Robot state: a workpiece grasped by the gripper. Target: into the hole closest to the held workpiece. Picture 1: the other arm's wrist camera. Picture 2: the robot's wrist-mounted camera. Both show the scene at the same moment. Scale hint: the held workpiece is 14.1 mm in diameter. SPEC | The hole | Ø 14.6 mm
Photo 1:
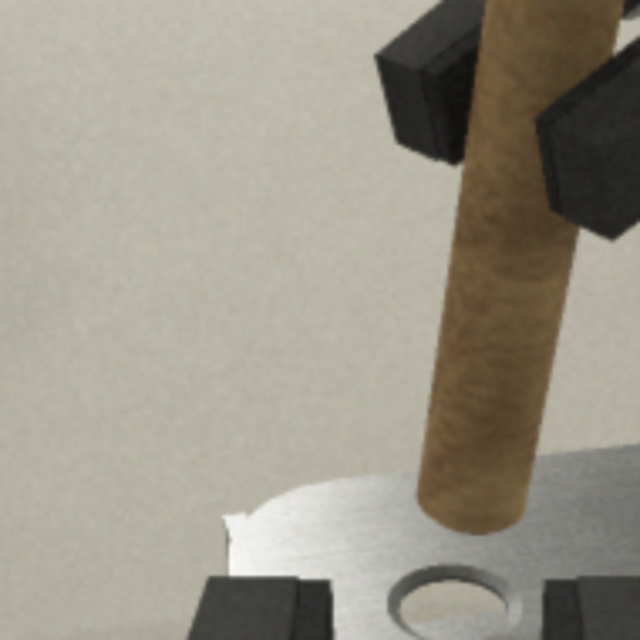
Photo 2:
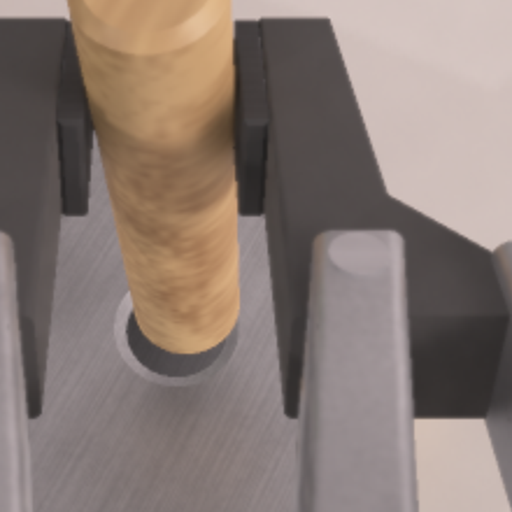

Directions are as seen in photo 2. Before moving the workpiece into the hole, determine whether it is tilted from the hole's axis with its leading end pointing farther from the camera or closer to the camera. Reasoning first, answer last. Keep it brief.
If it were straight, the workpiece would be seen about 26° from end-on
It's seen about 22° from end-on
Its tail end leans 26 - 22 = 4° closer to the camera, so its leading end points farther from the camera
Answer: farther
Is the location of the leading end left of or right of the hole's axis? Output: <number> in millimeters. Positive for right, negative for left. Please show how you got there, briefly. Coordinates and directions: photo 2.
Leading end at (187, 306), hole at (176, 327)
Gap along the axis ≈ 13.1 mm
Pushed straight in, it lands at (185, 347)
Its miss has a component of 9.7 px right
Scale that way ≈ 6.98 px/mm
Offset = 9.7 / 6.98 = 1.4 mm
Answer: 1.4
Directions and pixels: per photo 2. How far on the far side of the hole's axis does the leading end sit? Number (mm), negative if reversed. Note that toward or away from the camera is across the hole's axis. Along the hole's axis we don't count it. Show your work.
Photo 2: leading end at (187, 306), hole at (176, 327)
Photo 1: leading end at (469, 509), hole at (454, 604)
Let g be the gap along the axis, d the offset away from photo 2's camera, and s the offset to the right in photo 2
s ≈ 1.4 mm
In photo 2 it looks 2.7 mm out along the axis: 0.42 g + 0.91 d - 0.01 s = 2.7
In photo 1 it looks 12.3 mm out along the axis: 0.8 g - 0.42 d + 0.44 s = 12.3
Solving: g = 13.0 mm, d = -3.0 mm
Answer: -3.0
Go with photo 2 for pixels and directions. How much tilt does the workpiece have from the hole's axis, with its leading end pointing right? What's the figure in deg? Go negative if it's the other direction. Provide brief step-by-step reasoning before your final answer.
Leading end at (187, 306)
50 mm back along its center line: (164, 117)
If it were straight, that would be at (194, 89)
The difference has a component of 29.6 px left
At about 9.92 px/mm, that's 29.6 / 9.92 = 3.0 mm
Its tail end leans asin(3.0 / 50) = 3° that way, so its leading end points right
Answer: 3
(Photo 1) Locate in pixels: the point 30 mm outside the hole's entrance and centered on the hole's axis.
(465, 405)
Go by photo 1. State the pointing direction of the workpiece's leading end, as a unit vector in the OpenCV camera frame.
[-0.13, 0.76, 0.63]
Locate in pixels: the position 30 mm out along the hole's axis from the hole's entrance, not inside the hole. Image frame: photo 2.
(178, 224)
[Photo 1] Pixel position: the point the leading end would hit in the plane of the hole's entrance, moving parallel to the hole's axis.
(464, 590)
